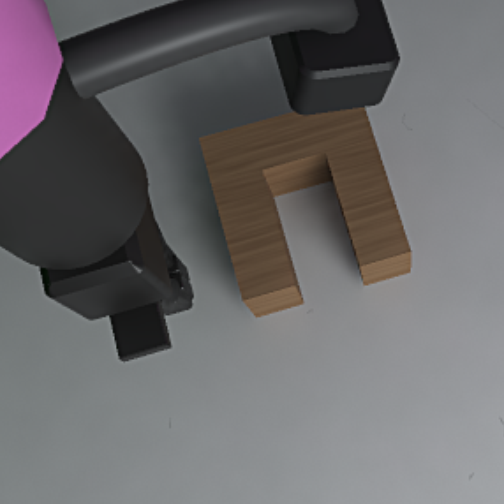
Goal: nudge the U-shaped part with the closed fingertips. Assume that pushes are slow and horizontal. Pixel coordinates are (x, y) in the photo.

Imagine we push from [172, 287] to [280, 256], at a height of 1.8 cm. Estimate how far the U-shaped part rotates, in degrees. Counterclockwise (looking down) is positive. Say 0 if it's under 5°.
15
